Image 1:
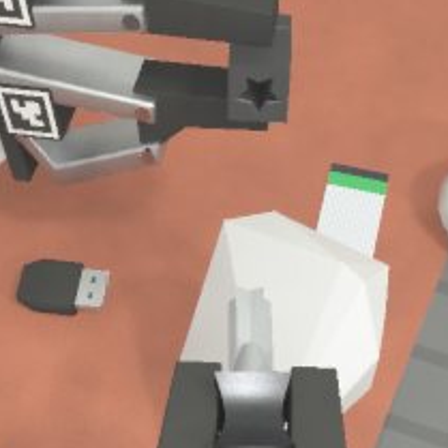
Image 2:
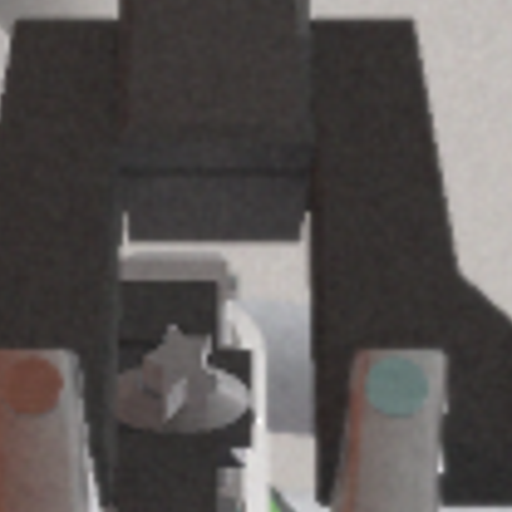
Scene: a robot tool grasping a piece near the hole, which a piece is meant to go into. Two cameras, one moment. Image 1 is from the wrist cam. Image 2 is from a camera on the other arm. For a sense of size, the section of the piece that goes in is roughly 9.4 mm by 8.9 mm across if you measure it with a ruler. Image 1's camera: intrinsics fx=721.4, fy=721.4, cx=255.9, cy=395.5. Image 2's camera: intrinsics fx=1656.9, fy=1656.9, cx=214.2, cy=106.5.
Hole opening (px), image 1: (258, 94)
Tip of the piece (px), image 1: (249, 297)
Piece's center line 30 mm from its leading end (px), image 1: (252, 422)
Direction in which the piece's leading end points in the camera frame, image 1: [-0.02, -0.87, 0.49]
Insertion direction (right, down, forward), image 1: [0.04, -0.85, 0.53]
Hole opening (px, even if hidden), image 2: (214, 166)
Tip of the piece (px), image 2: (180, 356)
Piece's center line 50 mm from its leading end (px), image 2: (171, 430)
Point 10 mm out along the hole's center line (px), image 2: (214, 206)
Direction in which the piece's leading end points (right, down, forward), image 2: [0.05, -0.37, -0.93]
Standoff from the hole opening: 63.3 mm
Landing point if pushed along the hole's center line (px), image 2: (168, 161)
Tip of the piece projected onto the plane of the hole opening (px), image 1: (260, 109)
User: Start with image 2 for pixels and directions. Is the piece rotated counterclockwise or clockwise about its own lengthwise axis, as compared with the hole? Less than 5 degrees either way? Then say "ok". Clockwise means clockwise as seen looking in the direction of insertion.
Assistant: ok
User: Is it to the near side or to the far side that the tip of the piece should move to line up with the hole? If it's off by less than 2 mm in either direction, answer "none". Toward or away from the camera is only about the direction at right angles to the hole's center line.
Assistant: none
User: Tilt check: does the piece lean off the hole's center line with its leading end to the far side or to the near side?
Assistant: Near side
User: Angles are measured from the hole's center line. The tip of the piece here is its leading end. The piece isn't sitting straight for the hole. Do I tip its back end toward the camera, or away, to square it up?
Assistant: Toward
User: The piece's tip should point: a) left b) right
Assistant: a
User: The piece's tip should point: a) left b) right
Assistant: a
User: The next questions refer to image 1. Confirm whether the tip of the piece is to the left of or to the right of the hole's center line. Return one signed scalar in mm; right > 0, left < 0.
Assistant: +0.6
